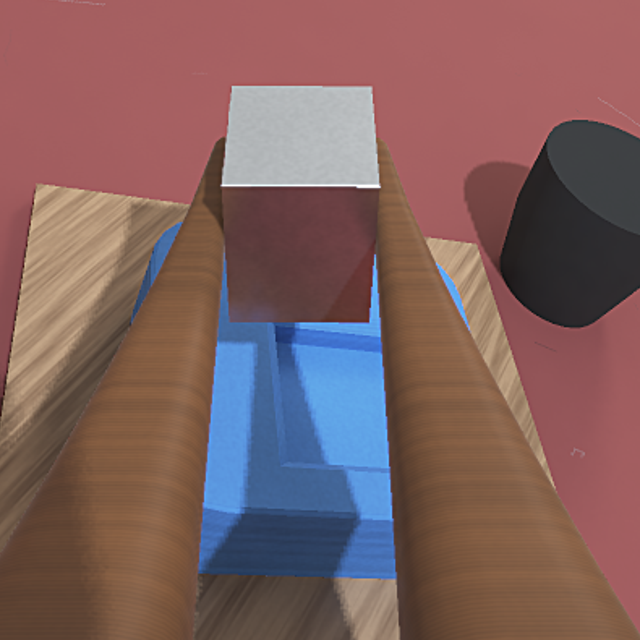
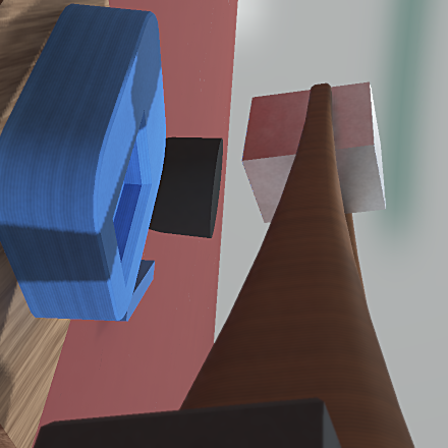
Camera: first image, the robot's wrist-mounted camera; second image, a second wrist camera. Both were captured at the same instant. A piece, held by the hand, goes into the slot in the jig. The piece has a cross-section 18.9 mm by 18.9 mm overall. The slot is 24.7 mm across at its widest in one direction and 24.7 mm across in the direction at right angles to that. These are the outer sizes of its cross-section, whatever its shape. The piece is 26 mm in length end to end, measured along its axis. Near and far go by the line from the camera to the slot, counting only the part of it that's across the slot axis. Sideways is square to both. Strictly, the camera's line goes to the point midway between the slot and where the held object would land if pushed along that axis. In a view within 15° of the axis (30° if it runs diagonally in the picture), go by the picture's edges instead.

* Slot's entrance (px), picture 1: x=356, y=388
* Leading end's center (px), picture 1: x=299, y=268
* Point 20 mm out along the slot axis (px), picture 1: x=400, y=311
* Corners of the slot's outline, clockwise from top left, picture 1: x=277, y=318, x=411, y=332, x=441, y=464, x=291, y=454
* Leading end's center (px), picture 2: x=258, y=159
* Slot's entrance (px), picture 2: x=135, y=198
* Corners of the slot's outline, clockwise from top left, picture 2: x=143, y=122, x=149, y=185, x=127, y=275, x=116, y=215
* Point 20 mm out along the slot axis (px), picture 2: x=223, y=204
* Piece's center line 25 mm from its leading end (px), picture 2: x=373, y=145
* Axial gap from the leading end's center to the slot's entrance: 27.1 mm
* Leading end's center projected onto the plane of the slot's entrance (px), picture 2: x=127, y=149
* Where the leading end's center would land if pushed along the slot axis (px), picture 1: x=247, y=380
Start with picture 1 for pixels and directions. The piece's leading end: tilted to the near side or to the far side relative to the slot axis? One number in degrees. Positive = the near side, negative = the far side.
-8
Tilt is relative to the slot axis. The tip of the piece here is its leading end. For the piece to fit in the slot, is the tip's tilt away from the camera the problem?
Yes
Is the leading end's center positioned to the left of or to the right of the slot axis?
Left
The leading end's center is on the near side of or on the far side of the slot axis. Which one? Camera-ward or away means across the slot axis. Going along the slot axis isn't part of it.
Near side
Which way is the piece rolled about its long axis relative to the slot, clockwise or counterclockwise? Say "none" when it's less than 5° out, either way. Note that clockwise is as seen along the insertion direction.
Clockwise
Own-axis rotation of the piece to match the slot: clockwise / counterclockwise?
Counterclockwise
